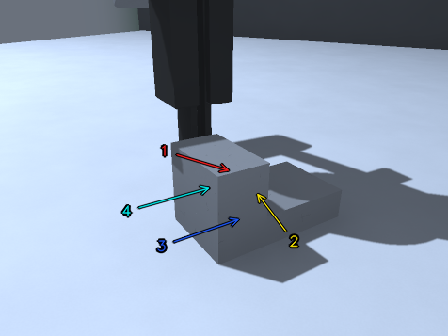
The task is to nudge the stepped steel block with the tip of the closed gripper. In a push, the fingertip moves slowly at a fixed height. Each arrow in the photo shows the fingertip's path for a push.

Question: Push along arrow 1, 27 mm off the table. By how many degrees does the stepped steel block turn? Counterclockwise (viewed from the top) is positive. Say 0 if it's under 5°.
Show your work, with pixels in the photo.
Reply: The push goes from (176, 154) to (227, 170).
In the photo, it goes mostly right.
The center of mass is at (244, 195). Projected to the push's height, it's at (245, 176).
The push's line passes through the center of mass.
Pushing right, through the center of mass, slides it with almost no turn.
Answer: 0
